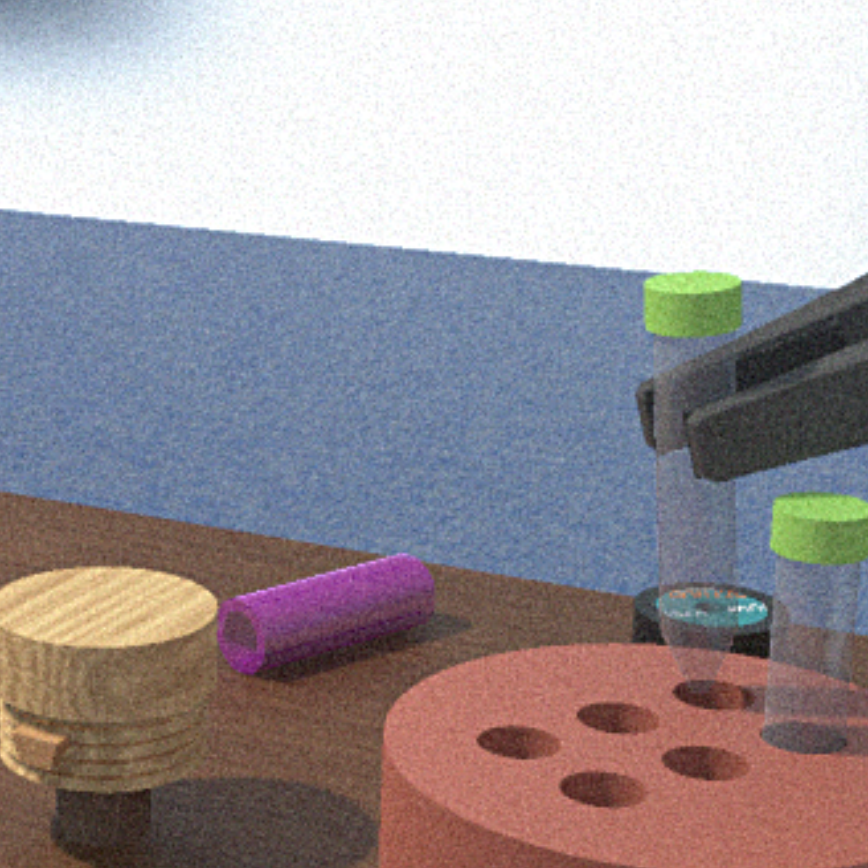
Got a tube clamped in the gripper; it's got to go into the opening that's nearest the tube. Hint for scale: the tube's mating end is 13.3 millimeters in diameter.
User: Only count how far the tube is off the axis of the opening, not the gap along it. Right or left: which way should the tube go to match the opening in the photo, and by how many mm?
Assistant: Right, 2.5 mm

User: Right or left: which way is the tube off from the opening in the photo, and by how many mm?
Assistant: Left, 2.5 mm

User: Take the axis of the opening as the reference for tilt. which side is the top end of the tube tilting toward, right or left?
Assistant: left

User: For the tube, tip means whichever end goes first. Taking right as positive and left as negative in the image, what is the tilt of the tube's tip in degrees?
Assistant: 4°

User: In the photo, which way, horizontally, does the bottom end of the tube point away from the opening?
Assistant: Right

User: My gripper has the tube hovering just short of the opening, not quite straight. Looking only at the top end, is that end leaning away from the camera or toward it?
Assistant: Toward the camera.
